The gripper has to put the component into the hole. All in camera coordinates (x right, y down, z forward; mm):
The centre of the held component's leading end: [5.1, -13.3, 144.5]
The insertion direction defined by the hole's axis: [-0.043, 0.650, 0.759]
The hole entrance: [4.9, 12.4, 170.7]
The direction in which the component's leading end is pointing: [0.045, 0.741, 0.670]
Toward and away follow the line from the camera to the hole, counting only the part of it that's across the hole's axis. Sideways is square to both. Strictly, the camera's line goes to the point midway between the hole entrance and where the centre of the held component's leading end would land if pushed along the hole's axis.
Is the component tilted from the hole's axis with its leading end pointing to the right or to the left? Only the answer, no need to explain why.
Right

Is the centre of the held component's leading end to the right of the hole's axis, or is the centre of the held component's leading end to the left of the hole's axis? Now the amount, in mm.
1.5 mm left

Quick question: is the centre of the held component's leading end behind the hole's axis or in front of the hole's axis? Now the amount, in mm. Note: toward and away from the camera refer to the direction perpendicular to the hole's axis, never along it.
2.4 mm behind

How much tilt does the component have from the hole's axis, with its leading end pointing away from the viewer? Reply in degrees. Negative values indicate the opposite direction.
-7
